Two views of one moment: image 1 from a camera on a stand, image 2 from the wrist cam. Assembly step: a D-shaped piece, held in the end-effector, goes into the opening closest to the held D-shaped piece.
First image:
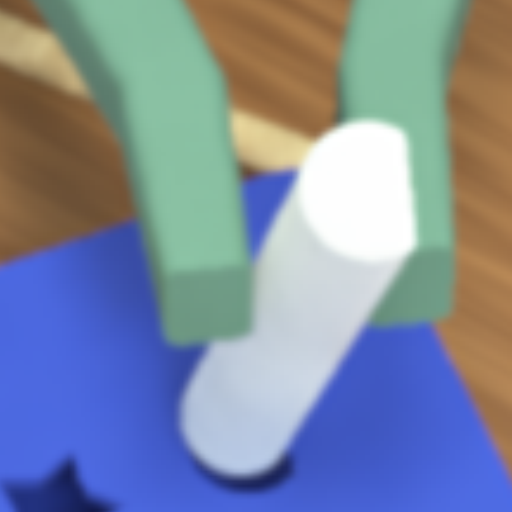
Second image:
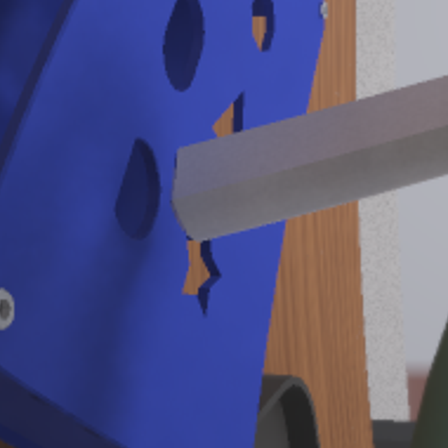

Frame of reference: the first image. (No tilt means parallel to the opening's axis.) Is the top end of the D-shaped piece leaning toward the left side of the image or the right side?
Right side

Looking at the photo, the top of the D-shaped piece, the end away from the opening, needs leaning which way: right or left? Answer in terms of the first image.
left

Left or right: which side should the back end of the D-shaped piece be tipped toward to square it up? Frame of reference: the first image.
Left

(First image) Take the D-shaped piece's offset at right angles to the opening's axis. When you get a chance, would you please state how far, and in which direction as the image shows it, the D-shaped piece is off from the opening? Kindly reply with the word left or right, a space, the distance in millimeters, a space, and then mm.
left 1.2 mm

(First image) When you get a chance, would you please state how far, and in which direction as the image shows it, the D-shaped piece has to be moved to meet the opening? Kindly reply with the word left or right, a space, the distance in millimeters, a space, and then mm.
right 1.2 mm

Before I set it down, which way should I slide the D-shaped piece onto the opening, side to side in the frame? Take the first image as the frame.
Right

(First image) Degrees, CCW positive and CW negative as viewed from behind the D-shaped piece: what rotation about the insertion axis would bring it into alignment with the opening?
17°

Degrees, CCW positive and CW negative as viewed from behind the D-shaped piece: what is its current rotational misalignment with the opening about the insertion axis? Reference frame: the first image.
-17°

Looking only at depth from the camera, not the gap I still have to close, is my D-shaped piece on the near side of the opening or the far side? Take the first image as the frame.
It's on the near side.

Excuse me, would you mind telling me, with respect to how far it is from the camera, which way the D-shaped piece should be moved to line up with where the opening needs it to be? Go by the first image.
Farther from the camera

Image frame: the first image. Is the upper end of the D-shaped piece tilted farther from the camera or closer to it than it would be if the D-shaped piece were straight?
closer

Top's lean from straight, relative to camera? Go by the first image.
16° toward the camera.
